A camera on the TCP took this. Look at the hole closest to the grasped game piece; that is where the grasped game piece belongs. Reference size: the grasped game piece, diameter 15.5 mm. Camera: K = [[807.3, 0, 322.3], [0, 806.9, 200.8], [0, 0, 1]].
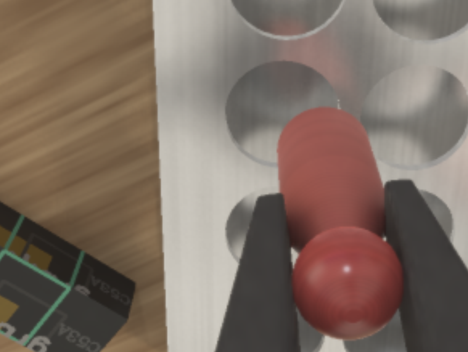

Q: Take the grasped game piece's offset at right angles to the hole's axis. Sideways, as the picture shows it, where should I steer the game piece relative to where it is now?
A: Further left
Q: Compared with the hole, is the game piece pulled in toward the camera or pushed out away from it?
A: Pushed out
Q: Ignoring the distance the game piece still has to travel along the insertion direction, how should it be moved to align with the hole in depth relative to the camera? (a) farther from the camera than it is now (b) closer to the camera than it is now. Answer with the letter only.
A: b
